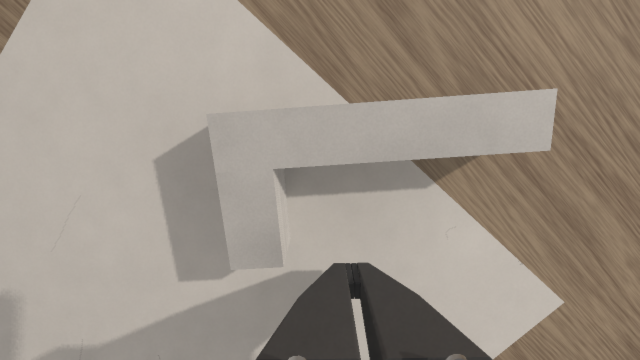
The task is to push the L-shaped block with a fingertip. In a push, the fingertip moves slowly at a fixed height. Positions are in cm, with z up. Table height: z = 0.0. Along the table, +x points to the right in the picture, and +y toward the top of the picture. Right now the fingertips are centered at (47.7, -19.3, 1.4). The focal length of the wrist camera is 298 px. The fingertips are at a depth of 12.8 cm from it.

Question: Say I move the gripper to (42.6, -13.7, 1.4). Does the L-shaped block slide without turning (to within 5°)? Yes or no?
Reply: No

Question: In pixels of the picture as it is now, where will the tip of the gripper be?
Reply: (223, 141)

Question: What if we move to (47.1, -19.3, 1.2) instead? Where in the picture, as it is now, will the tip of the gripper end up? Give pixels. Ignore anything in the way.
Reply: (336, 267)
